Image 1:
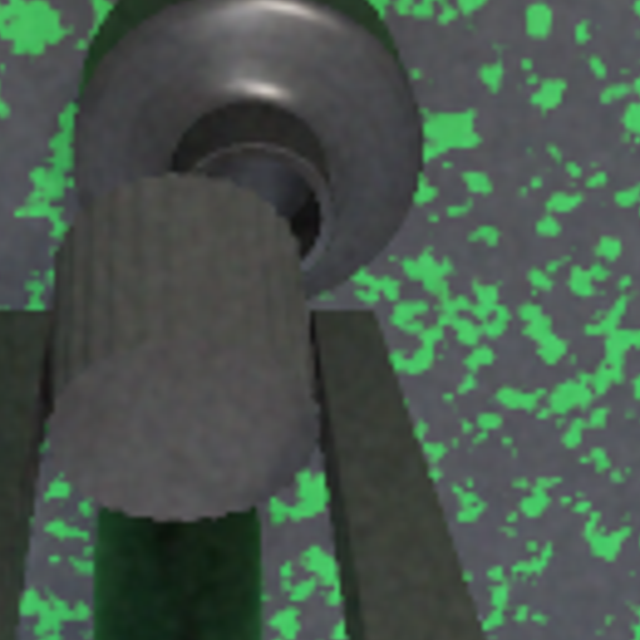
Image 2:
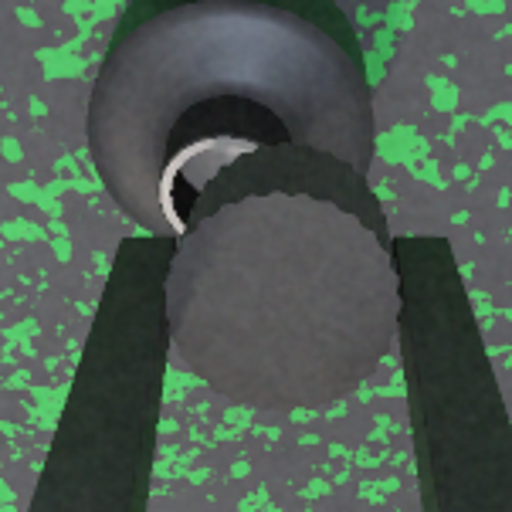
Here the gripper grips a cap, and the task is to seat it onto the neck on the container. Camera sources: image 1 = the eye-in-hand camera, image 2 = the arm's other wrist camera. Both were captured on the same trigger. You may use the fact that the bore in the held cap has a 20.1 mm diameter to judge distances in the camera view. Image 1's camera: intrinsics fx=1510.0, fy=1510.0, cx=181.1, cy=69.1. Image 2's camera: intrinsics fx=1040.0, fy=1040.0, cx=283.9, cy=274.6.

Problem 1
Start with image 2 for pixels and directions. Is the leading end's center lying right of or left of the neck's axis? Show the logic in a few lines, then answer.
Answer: Leading end at [288, 240], neck at [226, 196]
Gap along the axis ≈ 10.8 mm
Pushed straight on, it lands at [287, 197]
Its miss has a component of 61.8 px right
Scale that way ≈ 7.29 px/mm
Offset = 61.8 / 7.29 = 8.5 mm
So: right
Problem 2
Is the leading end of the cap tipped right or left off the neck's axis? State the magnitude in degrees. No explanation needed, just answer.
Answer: right, 3 degrees
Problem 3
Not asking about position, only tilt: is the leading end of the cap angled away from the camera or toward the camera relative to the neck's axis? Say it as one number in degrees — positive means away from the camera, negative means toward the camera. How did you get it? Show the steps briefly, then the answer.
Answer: If it were straight, the cap would be seen about 33° from end-on
It's seen about 19° from end-on
Its back end leans 33 - 19 = 14° toward the camera, so its leading end points away from the camera
So: +14
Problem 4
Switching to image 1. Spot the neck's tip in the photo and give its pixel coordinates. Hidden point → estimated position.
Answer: [253, 220]
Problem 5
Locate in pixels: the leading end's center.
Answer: [177, 266]
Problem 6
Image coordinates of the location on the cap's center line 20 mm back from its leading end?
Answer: [183, 414]
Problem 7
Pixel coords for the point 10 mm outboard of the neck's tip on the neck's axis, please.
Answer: [257, 264]
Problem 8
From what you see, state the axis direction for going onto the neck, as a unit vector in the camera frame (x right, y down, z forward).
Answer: [0.00, -0.37, 0.93]
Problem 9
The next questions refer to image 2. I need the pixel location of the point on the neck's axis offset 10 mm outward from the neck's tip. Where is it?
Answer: [222, 235]
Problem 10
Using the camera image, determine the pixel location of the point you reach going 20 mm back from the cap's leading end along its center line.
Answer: [282, 298]
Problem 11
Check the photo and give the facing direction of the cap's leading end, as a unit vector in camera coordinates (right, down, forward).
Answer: [0.03, -0.35, 0.94]
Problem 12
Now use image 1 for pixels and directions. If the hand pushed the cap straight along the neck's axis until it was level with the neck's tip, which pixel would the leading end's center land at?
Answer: [177, 218]
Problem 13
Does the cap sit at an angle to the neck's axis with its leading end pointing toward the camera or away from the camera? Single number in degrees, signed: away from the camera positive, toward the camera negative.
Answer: -15
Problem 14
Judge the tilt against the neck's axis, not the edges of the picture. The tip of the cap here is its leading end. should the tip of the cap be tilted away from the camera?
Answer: yes
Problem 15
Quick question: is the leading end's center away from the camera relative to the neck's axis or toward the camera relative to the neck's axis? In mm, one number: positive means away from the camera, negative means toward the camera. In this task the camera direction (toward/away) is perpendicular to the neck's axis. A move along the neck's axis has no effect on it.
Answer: -0.6
